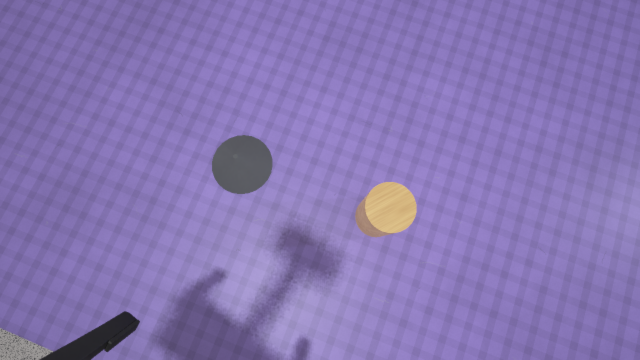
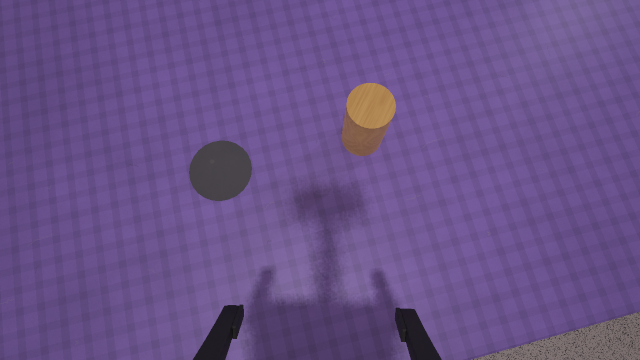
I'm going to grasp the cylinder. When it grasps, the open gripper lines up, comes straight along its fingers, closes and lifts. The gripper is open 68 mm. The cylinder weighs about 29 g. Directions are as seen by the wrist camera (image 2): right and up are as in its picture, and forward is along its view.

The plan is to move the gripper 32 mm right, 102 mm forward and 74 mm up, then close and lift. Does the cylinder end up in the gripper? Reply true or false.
false

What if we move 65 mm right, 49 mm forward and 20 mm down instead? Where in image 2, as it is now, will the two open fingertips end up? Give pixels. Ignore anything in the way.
(373, 316) and (491, 318)

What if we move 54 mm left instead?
(124, 310) and (275, 313)

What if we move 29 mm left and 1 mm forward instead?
(181, 309) and (331, 312)
